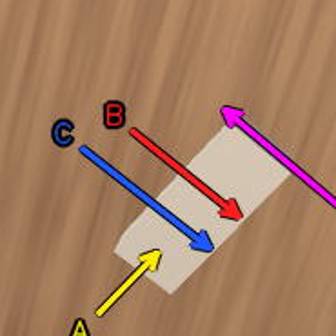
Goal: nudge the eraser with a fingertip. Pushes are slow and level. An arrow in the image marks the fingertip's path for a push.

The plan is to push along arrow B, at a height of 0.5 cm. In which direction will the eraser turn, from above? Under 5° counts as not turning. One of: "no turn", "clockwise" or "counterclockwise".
clockwise
